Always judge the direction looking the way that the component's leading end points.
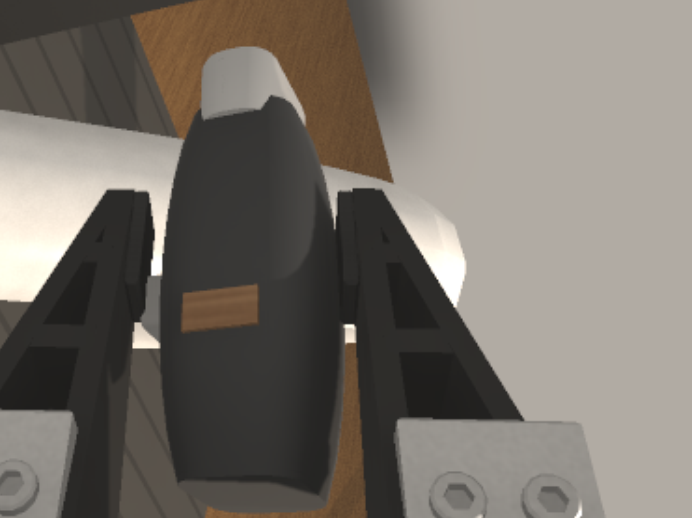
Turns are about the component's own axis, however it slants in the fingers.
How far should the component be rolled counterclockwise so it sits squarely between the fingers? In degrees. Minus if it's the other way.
-17

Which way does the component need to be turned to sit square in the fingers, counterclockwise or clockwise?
Clockwise
